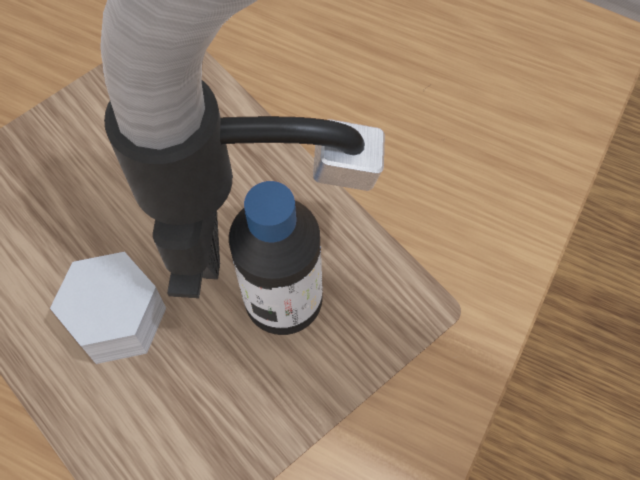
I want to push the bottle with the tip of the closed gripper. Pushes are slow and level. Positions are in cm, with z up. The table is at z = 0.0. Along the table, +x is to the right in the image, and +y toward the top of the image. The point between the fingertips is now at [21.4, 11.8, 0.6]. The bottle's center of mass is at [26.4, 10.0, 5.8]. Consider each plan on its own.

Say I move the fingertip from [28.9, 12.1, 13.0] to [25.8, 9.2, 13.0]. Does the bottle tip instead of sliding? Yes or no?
Yes

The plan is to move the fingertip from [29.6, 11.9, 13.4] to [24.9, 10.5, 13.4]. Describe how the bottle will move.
It starts to tip over.

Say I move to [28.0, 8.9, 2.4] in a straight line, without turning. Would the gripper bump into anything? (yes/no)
yes

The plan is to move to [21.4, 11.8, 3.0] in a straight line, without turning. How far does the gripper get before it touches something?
All the way
